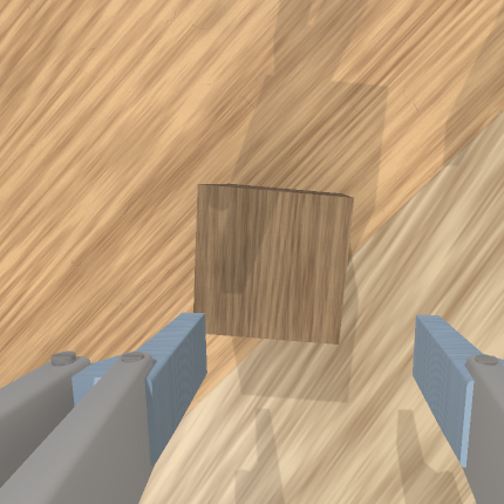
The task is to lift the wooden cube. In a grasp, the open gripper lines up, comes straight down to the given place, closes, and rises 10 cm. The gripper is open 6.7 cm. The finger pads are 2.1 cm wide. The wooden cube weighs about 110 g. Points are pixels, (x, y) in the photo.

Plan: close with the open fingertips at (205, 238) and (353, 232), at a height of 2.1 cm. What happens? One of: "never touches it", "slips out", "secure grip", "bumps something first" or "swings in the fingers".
secure grip
